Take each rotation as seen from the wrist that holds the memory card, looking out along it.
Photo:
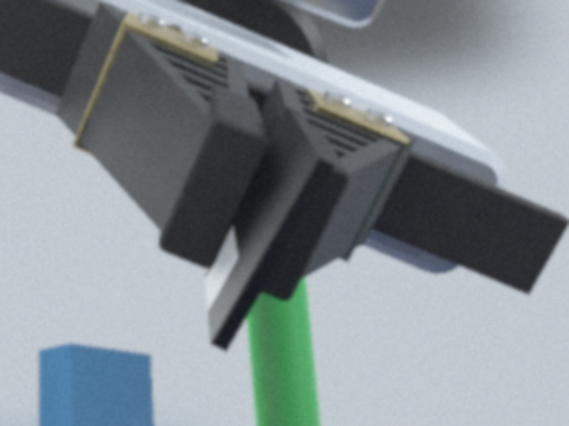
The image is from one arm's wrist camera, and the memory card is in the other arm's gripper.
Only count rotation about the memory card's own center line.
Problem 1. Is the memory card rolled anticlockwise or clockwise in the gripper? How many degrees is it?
anticlockwise, 4°
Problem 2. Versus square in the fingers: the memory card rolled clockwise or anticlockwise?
anticlockwise
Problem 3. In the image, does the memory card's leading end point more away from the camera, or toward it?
toward
